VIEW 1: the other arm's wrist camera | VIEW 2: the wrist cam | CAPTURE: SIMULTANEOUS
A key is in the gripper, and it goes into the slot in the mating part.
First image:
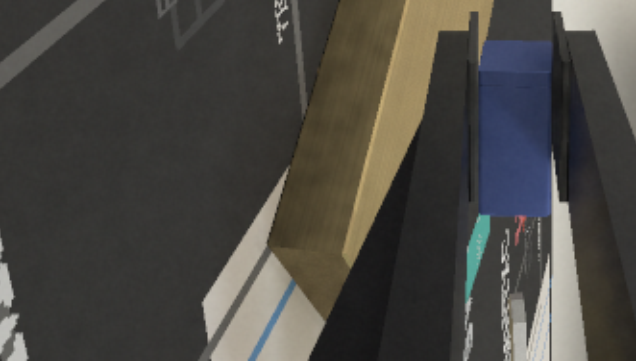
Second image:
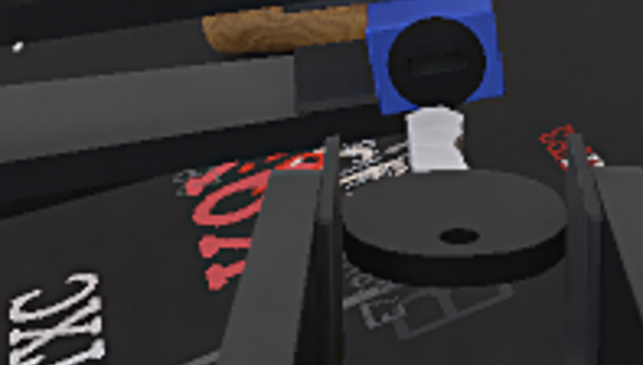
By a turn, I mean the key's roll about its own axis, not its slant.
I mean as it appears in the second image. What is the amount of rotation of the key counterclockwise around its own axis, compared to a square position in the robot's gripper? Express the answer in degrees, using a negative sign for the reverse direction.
0

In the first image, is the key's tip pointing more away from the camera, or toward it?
toward
